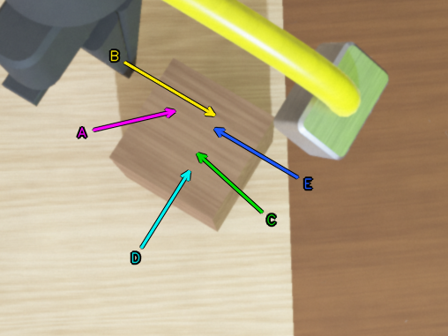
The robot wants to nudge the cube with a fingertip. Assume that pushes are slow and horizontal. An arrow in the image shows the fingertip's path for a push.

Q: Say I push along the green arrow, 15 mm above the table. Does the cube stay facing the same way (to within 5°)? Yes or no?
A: Yes
